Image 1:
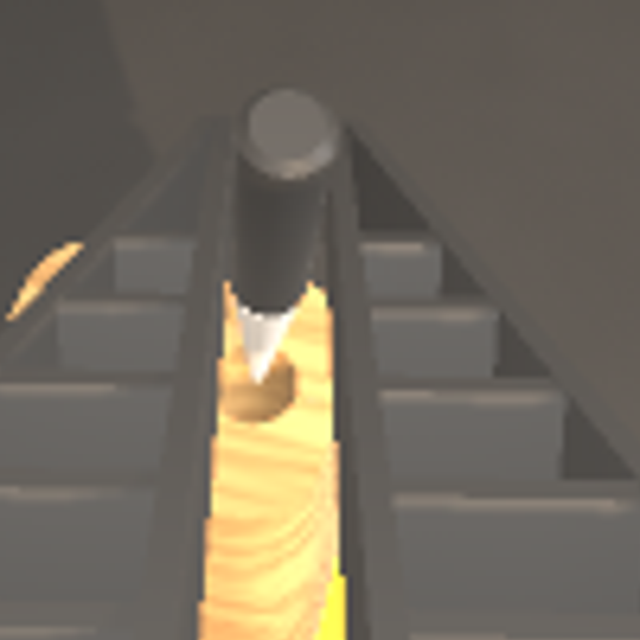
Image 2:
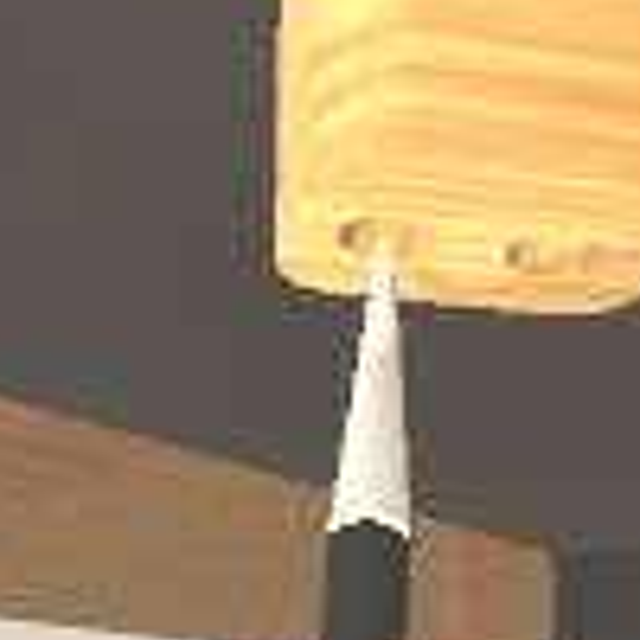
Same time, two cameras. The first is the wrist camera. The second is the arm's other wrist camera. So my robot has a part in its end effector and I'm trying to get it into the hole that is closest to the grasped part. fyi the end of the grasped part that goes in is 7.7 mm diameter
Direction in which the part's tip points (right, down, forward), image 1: [-0.03, 0.46, 0.89]
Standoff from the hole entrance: 0 mm
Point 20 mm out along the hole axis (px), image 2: (390, 424)
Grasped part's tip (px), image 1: (256, 374)
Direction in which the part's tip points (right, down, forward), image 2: [0.06, -0.90, 0.44]

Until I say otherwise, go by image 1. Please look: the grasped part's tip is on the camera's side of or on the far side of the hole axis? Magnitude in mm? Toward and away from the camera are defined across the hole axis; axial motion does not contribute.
1 mm to the far side
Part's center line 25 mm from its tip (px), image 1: (264, 311)
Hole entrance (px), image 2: (392, 237)
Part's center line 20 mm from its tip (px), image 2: (377, 404)
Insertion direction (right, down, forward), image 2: [0.01, -0.99, 0.15]
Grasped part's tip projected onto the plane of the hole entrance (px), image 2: (386, 241)

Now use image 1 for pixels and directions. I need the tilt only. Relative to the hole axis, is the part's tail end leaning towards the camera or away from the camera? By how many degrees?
18 degrees towards
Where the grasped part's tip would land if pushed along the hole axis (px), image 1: (256, 376)

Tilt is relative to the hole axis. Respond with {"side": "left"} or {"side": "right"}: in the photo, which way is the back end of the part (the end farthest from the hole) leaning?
{"side": "right"}
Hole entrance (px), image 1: (252, 382)
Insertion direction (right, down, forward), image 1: [0.01, 0.71, 0.70]
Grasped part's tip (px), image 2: (386, 244)

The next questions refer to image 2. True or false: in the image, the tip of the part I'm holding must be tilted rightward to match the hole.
False

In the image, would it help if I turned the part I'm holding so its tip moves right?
No

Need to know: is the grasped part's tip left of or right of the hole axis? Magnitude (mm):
1 mm left
